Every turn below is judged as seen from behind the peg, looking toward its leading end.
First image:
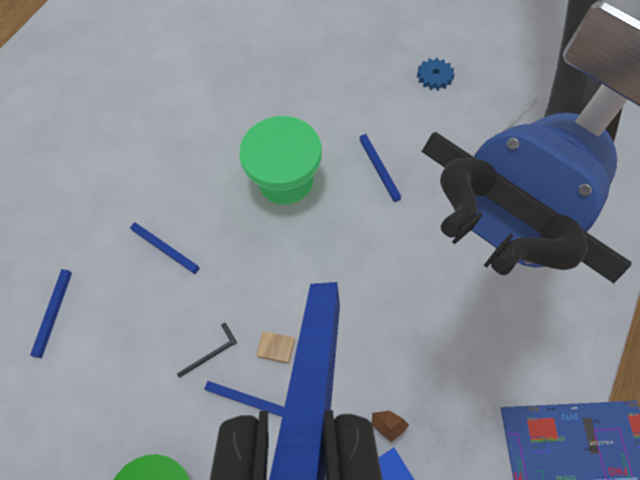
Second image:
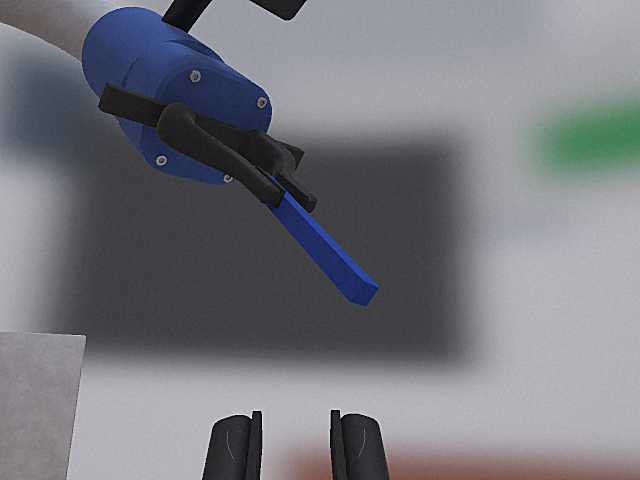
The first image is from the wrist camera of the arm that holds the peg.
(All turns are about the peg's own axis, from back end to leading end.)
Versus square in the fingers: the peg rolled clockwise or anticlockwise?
Anticlockwise
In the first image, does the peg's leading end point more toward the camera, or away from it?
Away
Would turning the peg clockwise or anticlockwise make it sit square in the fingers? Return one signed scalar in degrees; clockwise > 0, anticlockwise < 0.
+7
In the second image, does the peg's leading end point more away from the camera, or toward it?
Toward
